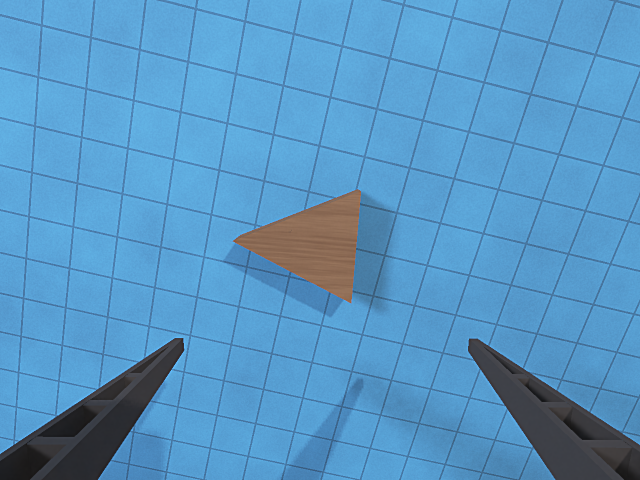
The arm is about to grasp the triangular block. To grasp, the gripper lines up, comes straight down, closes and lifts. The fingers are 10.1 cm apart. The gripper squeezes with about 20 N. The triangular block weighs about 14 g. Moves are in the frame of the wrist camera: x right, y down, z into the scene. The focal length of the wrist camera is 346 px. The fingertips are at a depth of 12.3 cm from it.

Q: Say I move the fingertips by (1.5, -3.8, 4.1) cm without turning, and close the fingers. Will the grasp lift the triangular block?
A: No

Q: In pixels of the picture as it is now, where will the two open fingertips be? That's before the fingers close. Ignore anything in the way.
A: (249, 238) and (462, 237)
